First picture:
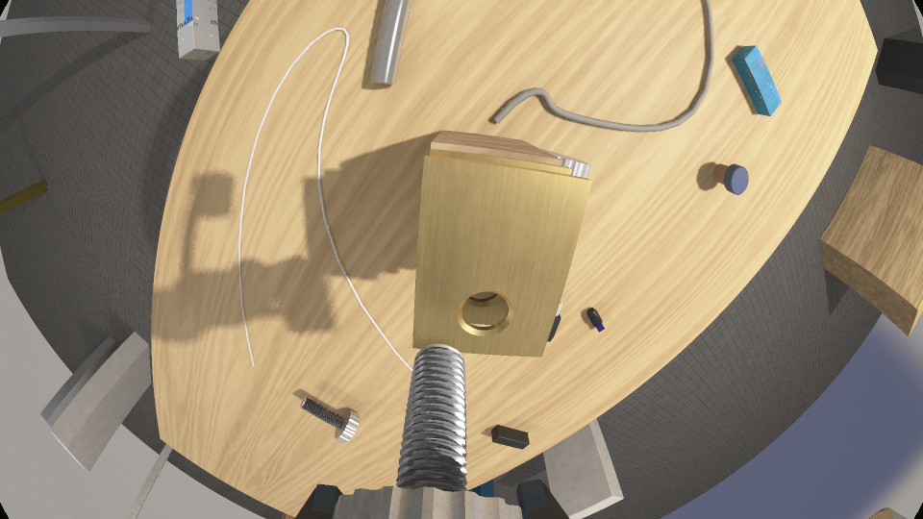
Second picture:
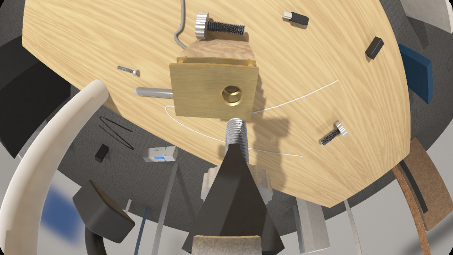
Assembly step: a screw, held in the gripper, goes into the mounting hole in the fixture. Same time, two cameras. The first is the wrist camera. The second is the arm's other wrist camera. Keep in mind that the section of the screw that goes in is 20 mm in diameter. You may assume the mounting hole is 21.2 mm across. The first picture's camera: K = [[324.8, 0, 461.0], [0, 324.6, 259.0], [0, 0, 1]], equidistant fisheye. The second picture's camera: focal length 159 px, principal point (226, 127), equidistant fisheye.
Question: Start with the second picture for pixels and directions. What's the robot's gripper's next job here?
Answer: Move the screw 4.3 mm to the left and 18.9 mm toward the viewer. Then guide it straight in.
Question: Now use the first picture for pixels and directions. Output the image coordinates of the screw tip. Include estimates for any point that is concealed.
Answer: (439, 361)
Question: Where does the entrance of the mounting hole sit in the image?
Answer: (485, 314)
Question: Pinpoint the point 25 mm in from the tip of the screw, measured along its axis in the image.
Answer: (436, 413)
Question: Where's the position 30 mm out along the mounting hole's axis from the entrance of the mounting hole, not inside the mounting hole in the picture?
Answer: (490, 361)
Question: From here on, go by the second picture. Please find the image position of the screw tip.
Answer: (236, 125)
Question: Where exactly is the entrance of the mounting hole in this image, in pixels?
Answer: (231, 95)
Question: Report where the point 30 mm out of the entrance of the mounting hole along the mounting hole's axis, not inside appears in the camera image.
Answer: (231, 111)
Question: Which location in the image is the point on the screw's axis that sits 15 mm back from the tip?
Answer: (236, 135)
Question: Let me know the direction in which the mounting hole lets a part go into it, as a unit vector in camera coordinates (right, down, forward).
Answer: [0.03, -0.65, 0.76]
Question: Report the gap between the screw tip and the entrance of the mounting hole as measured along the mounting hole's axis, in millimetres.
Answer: 26.0 mm
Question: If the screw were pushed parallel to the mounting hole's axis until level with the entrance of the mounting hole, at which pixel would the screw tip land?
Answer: (236, 110)
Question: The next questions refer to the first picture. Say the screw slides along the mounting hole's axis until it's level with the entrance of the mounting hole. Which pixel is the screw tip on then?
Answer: (442, 321)
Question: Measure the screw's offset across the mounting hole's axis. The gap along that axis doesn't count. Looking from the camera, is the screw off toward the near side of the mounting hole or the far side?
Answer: Far side
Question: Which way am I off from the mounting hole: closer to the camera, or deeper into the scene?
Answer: Deeper into the scene.
